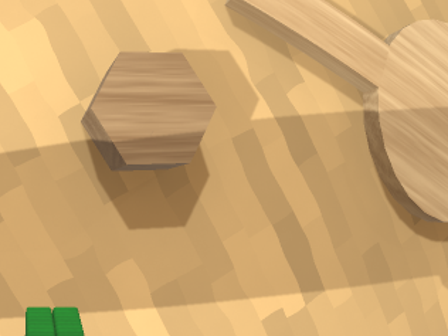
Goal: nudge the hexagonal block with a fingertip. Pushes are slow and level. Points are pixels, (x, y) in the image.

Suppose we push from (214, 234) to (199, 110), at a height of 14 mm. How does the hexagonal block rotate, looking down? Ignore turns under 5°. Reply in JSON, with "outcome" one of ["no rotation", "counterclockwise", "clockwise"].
{"outcome": "counterclockwise"}
